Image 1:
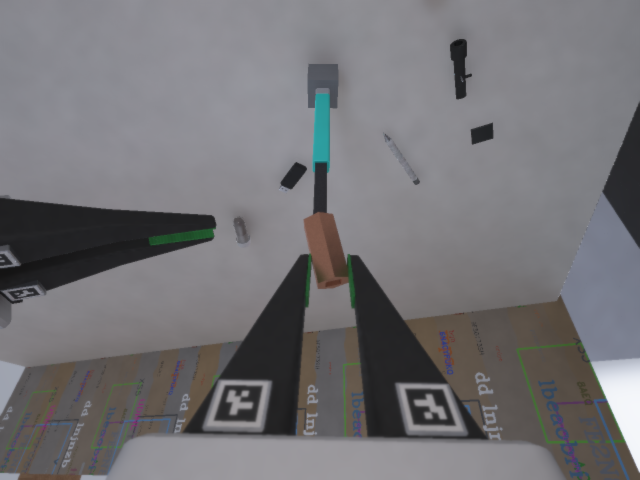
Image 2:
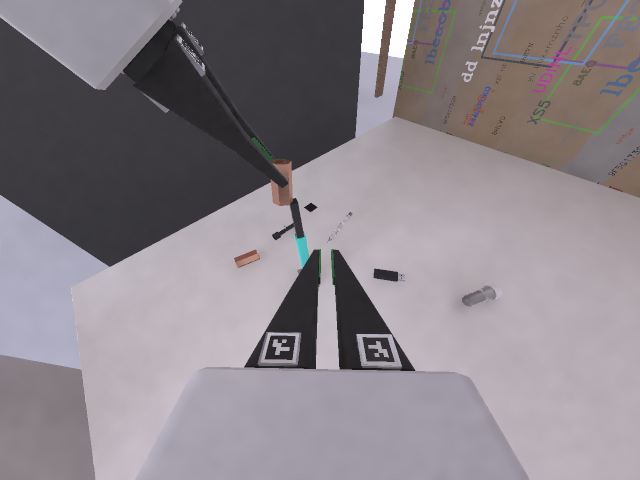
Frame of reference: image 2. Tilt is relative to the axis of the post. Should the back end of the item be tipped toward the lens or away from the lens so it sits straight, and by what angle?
Toward the lens, 15°
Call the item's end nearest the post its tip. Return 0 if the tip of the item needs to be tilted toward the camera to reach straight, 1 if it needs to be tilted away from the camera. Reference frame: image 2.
1
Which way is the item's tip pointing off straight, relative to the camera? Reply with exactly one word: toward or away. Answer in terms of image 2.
toward
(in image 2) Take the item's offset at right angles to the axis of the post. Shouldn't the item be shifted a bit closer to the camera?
No
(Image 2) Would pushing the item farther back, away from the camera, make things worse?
No
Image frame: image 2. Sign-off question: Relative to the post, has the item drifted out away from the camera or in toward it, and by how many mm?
In toward the camera, 2.2 mm
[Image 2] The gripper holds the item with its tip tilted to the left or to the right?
The tip is tilted to the left.
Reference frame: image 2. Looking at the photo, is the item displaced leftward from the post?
Yes
